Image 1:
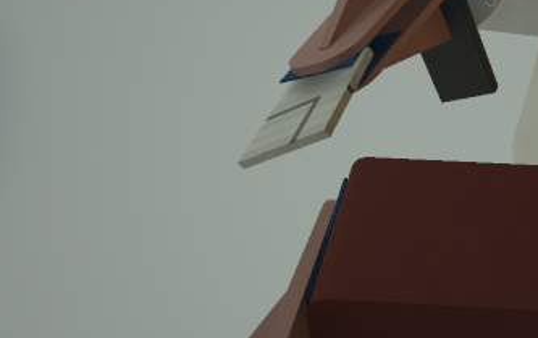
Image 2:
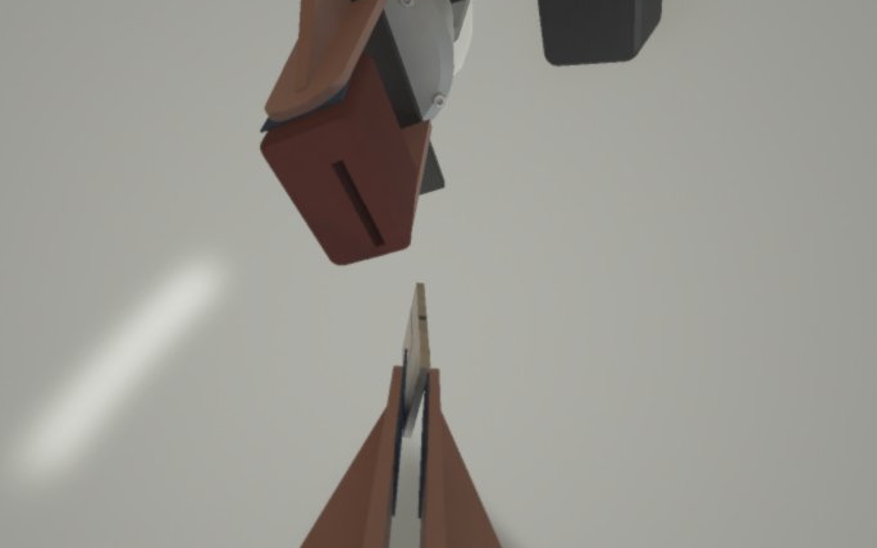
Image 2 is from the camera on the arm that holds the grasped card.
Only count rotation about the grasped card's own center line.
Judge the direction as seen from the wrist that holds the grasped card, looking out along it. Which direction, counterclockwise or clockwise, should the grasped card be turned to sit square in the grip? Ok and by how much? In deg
Counterclockwise, 7 deg
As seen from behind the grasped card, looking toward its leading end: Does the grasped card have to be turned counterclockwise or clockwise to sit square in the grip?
Counterclockwise
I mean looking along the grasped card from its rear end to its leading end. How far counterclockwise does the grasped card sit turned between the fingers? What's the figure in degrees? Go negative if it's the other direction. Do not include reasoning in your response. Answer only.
-7
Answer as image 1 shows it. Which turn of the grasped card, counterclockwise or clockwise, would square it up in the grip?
Clockwise
